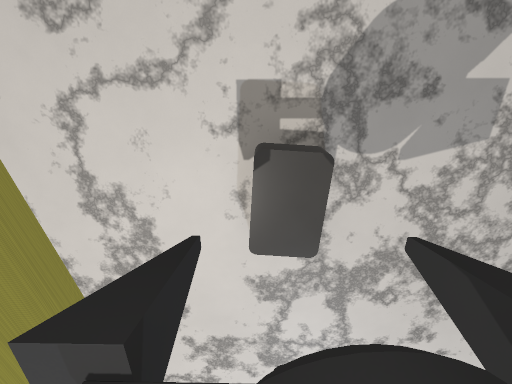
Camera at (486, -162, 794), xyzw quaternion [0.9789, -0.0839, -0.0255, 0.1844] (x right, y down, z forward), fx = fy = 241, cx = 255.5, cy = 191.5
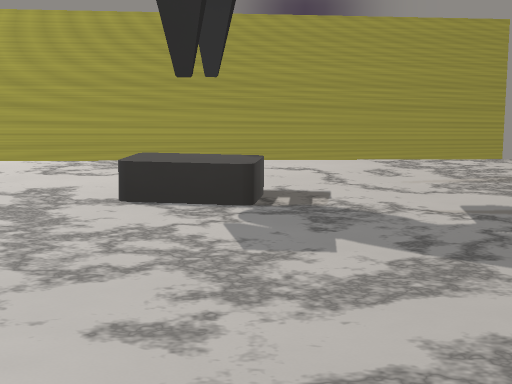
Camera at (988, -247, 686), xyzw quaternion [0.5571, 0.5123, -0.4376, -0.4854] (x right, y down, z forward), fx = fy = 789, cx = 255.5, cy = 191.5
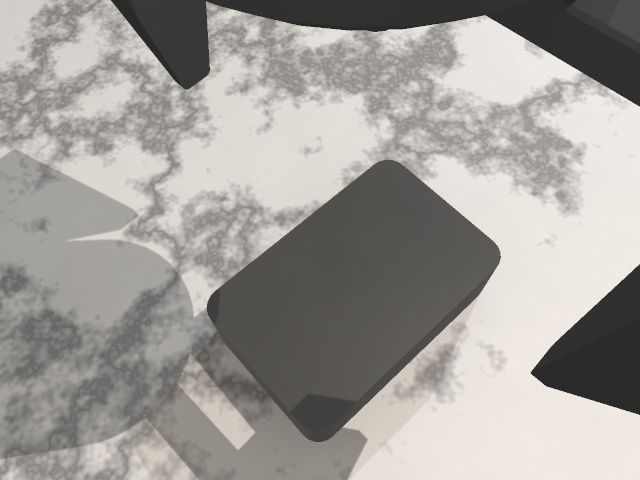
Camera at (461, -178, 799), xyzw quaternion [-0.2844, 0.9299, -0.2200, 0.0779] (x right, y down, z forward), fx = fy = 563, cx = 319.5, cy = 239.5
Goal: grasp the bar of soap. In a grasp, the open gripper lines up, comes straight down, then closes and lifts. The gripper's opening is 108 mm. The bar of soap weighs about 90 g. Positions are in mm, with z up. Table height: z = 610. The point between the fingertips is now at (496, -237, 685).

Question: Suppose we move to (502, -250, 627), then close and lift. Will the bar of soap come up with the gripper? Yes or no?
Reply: Yes
